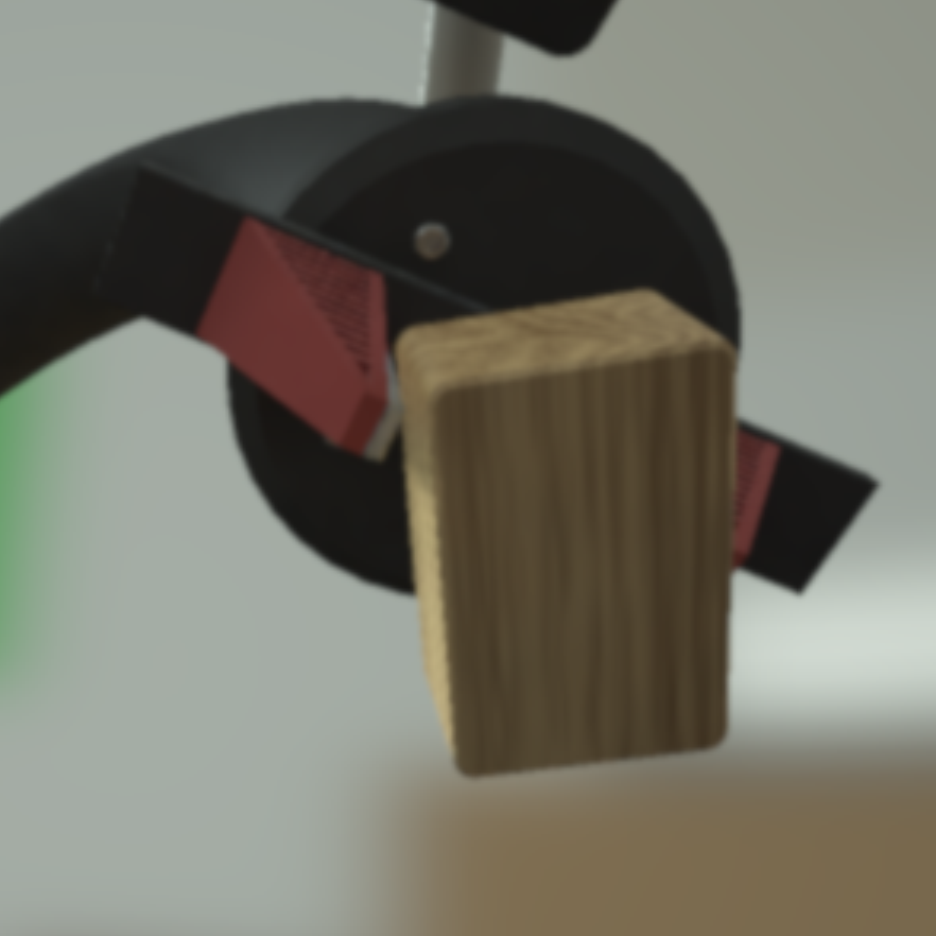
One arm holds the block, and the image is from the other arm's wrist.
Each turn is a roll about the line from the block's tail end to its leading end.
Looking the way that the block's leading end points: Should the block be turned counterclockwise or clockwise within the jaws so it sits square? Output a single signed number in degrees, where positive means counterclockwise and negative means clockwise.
31
